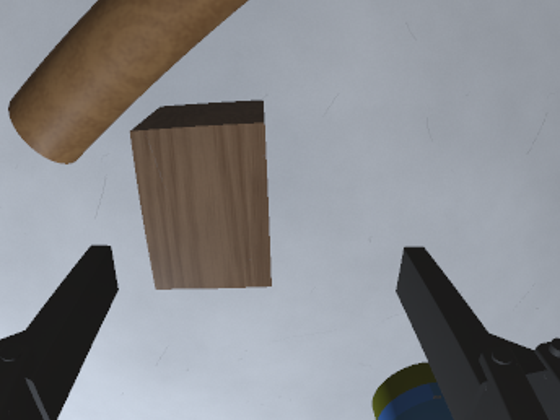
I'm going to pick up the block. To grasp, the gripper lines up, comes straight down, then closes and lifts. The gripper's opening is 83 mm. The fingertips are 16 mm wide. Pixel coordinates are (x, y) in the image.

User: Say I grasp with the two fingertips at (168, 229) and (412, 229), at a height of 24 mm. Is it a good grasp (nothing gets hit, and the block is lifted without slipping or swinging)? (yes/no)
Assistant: no
